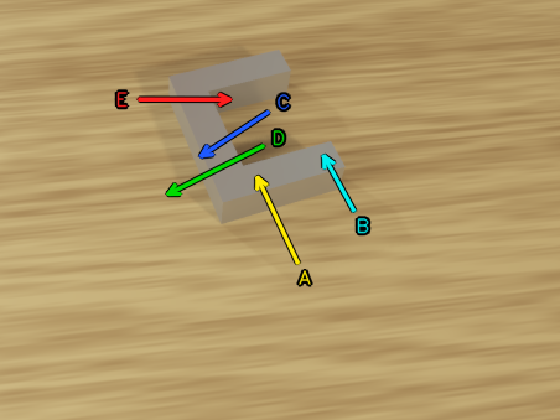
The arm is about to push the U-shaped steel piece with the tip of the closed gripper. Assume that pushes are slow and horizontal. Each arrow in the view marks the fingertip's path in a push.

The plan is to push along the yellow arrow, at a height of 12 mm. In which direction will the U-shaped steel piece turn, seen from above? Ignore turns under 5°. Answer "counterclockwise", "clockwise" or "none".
none
